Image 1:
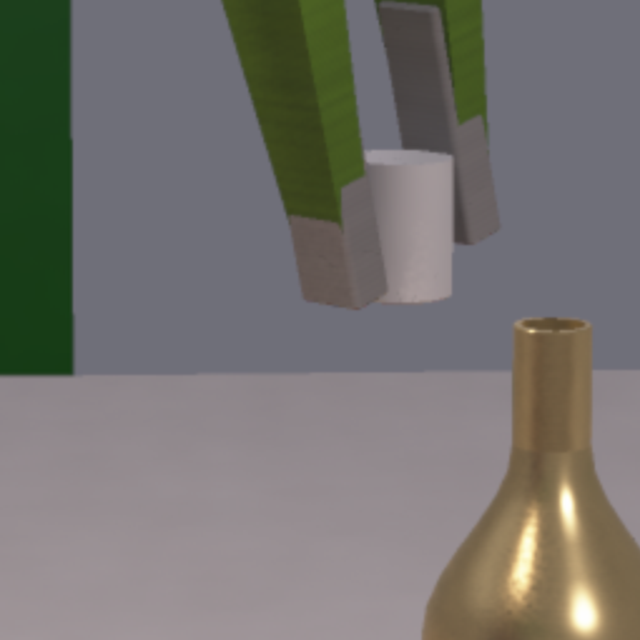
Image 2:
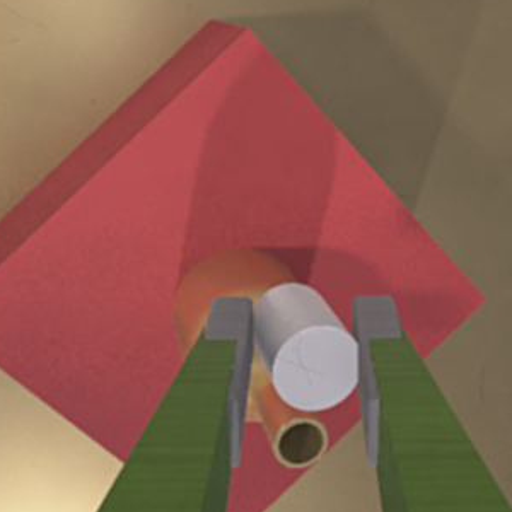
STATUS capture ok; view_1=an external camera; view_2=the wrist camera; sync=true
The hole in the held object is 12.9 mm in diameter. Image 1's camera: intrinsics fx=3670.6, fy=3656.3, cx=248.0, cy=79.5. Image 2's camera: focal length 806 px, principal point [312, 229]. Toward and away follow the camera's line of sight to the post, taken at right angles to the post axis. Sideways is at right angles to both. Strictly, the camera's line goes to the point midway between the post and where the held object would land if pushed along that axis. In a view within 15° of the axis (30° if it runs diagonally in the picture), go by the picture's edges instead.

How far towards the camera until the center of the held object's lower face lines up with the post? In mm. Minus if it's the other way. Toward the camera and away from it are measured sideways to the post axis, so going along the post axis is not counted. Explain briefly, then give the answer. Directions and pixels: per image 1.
Image 1: leading end at [399, 294], post at [552, 324]
Image 2: leading end at [288, 321], post at [301, 443]
Let g be the gap along the axis, d the offset away from image 1's camera, and s the offset to the right in image 1
s ≈ -23.7 mm
In image 1 it looks 4.3 mm out along the axis: 0.98 g + 0.19 d = 4.3
In image 2 it looks 8.2 mm across the axis (right is positive): 0.94 d + 0.33 s = 8.2
Solving: g = 1.1 mm, d = 17.0 mm
So: 17.0

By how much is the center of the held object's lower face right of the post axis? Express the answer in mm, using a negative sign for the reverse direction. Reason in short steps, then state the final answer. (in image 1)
Leading end at [399, 294], post at [552, 324]
Gap along the axis ≈ 1.1 mm
Pushed straight on, it lands at [399, 301]
Its miss has a component of 153.2 px left
Scale that way ≈ 6.46 px/mm
Offset = 153.2 / 6.46 = 23.7 mm
So: -23.7
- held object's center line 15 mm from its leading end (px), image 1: [400, 200]
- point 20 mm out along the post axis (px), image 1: [554, 195]
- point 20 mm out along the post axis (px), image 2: [326, 497]
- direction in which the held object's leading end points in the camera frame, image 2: [-0.26, -0.28, 0.92]
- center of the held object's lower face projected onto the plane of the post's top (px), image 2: [287, 319]

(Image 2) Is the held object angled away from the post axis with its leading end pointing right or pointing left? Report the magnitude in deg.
0°
